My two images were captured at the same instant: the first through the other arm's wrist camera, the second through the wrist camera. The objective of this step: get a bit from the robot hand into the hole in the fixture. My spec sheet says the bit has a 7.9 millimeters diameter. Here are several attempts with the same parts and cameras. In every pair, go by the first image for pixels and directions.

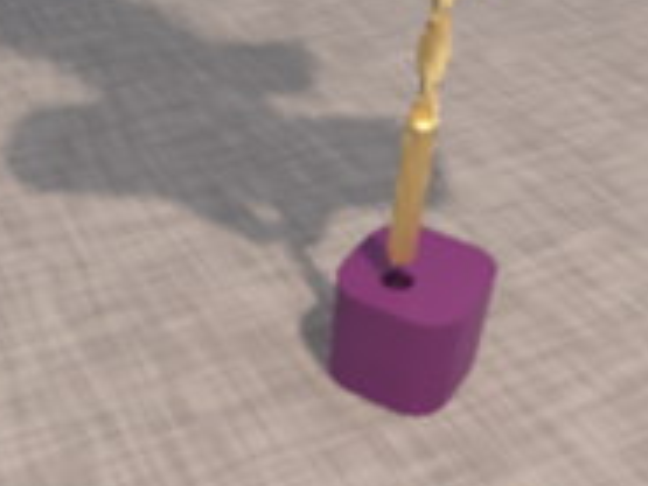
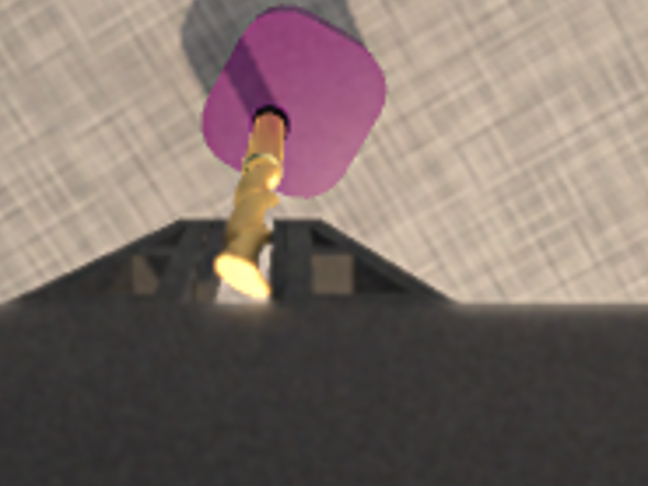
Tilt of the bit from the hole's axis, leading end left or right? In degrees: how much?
0°
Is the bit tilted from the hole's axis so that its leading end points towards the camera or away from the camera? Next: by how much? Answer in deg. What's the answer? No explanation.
0°
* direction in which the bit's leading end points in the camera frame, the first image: [0.00, 0.73, 0.68]
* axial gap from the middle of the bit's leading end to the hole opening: 7.1 mm

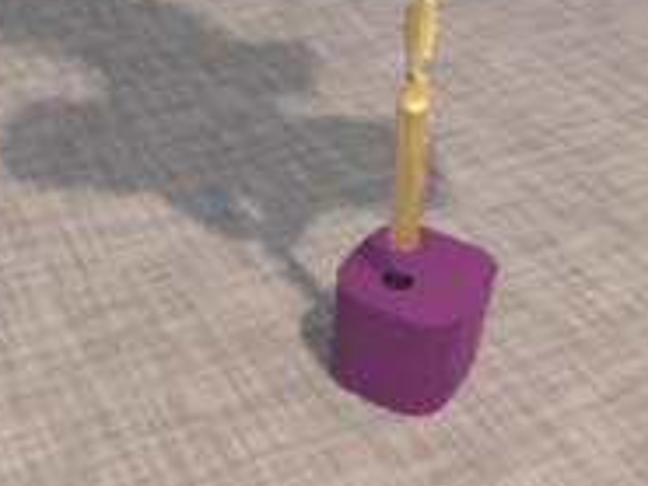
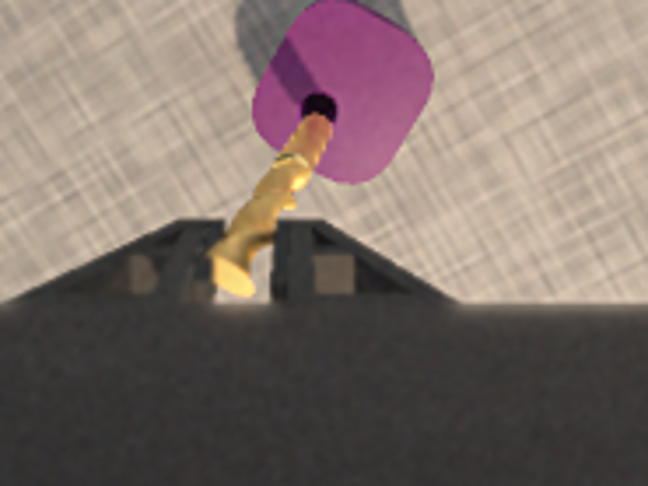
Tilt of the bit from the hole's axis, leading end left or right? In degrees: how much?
right, 4°
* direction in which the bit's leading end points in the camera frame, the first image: [0.07, 0.73, 0.68]
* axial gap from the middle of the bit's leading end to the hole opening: 13.3 mm

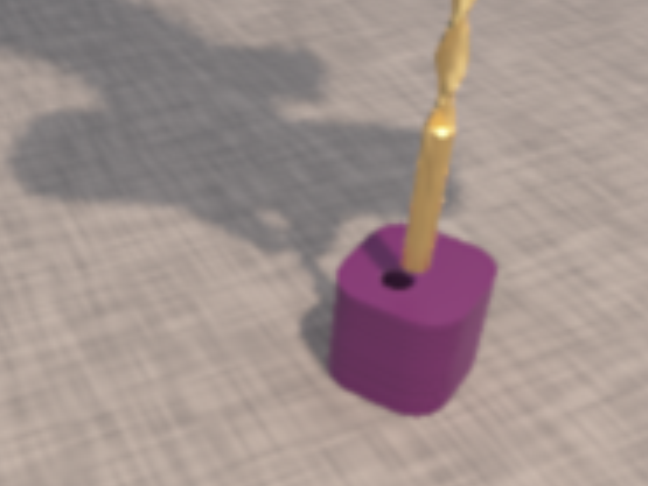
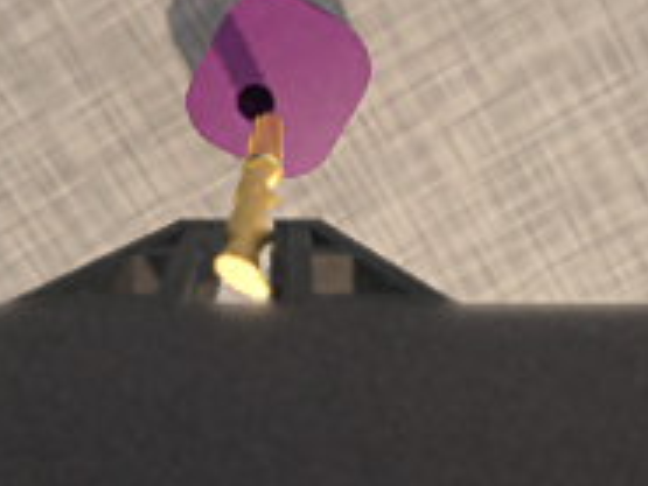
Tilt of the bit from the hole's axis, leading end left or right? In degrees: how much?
0°
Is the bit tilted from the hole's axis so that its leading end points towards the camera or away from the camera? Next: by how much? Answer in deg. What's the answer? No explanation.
0°
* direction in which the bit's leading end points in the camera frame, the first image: [0.00, 0.73, 0.68]
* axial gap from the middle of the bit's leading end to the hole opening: 8.5 mm
